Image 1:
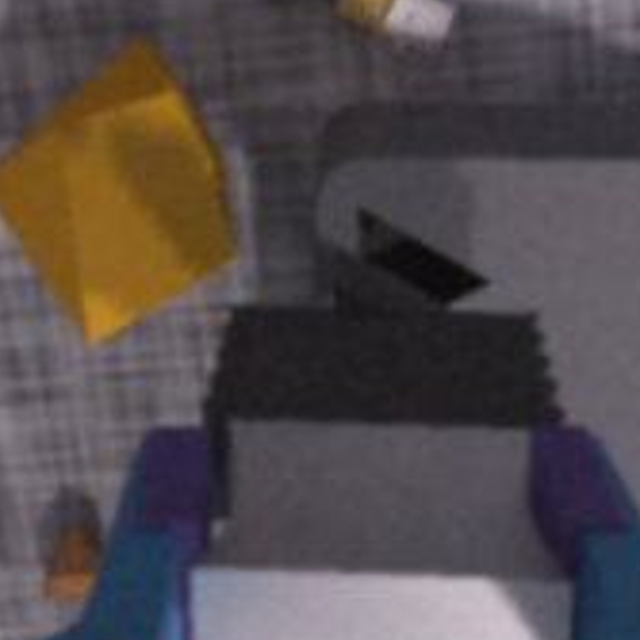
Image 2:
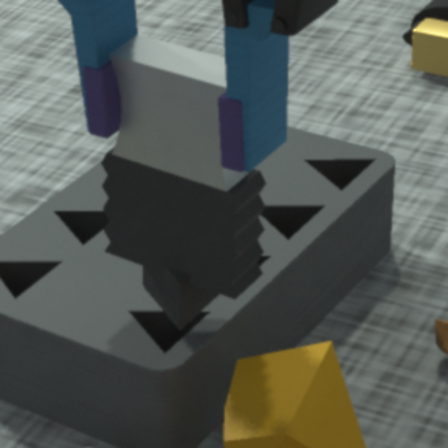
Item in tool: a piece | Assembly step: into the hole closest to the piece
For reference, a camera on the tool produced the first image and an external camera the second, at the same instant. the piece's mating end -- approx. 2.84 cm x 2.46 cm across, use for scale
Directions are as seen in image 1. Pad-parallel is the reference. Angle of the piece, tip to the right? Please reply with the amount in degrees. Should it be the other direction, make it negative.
3.7

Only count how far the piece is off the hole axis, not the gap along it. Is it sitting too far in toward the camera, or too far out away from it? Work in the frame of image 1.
Too far out away from it

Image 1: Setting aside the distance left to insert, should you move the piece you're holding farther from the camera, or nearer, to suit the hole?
Nearer

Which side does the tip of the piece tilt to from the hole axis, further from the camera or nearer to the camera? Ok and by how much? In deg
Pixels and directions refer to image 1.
0.0°

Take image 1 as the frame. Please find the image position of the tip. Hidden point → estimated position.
[382, 317]

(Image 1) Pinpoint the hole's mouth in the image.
[403, 281]

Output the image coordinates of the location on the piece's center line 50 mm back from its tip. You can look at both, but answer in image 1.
[381, 457]

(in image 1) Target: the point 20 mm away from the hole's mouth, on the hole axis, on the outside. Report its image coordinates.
[408, 325]

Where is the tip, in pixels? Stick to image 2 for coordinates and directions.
[182, 303]

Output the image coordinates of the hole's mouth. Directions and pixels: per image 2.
[168, 325]

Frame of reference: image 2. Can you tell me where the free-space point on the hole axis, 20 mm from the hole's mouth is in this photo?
[165, 276]

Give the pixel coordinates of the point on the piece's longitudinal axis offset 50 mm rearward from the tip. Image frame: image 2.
[182, 175]

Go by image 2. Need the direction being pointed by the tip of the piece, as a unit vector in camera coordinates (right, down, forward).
[0.04, 0.81, 0.59]

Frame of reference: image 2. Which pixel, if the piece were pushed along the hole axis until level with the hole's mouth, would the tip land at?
[183, 323]

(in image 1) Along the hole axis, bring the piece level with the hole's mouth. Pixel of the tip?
[381, 299]

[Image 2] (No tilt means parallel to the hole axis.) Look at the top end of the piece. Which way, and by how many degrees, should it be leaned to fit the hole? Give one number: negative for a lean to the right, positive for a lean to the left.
+1.7°

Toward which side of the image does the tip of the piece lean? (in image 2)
Left

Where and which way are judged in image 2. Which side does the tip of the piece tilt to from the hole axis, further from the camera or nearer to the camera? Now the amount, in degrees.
further, 0.9°

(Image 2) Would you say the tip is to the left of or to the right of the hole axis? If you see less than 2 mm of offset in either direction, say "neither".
right

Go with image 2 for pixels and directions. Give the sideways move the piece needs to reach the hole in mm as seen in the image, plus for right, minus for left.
-5 mm
